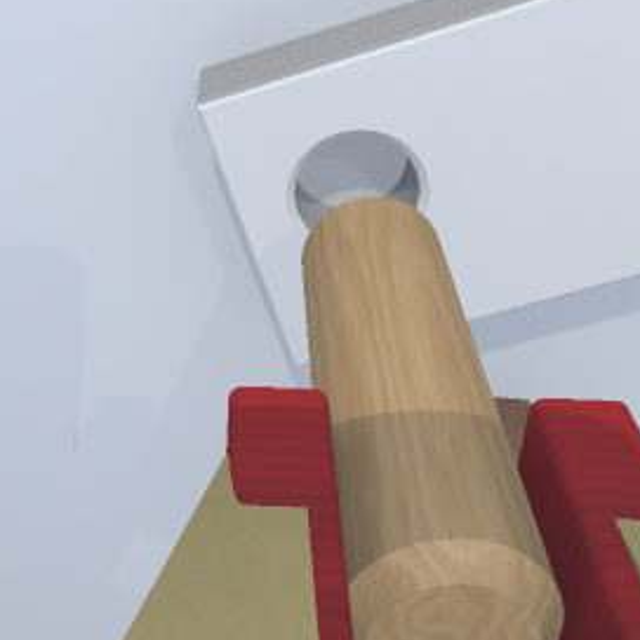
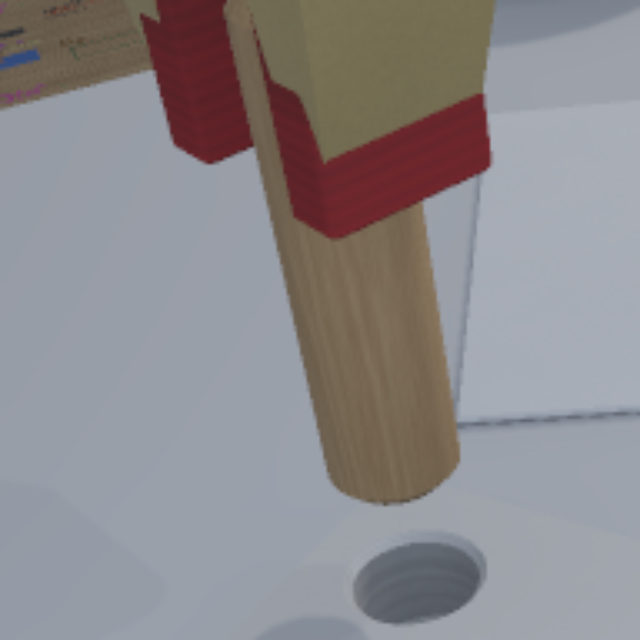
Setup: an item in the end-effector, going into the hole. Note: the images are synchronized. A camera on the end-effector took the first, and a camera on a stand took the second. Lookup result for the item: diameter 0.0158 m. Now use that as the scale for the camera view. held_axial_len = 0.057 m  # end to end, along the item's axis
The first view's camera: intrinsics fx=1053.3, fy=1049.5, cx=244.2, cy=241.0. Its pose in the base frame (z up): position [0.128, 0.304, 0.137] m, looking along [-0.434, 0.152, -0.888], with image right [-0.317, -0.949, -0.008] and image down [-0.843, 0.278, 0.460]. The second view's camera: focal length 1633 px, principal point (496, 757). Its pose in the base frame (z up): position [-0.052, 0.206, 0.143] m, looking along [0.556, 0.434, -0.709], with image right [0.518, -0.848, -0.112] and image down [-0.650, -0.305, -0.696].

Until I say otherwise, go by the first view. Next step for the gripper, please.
It's lined up and straight, so guide it straight in.

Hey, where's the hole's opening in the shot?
(357, 196)

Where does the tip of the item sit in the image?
(369, 251)

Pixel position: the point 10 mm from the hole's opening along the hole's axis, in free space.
(365, 232)

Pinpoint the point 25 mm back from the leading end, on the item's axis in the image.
(395, 376)

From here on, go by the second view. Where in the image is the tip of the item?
(396, 474)

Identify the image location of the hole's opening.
(414, 576)

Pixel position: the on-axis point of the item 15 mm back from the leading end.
(375, 363)

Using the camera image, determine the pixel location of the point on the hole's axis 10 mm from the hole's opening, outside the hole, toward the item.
(402, 511)

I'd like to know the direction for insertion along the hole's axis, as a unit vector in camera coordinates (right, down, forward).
[0.11, 0.70, 0.71]

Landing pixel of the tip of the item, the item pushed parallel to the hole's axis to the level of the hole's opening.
(415, 575)

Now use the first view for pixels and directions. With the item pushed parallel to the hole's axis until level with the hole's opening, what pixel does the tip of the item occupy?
(357, 195)

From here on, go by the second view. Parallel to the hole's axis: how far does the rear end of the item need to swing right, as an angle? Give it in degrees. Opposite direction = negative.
0
